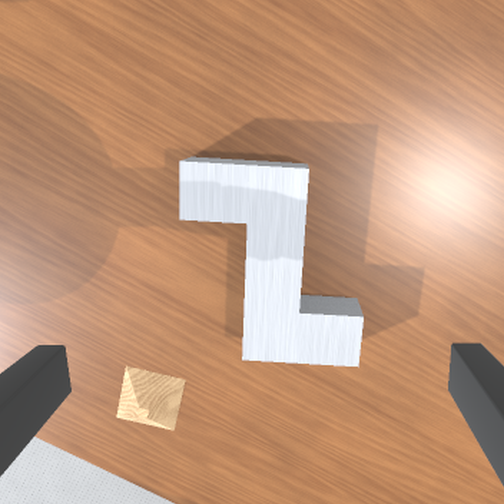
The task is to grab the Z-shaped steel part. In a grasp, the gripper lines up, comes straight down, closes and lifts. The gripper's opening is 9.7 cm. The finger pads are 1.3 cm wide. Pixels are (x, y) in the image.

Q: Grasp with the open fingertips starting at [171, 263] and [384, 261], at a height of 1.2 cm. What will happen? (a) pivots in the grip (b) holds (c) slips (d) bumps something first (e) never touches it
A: b
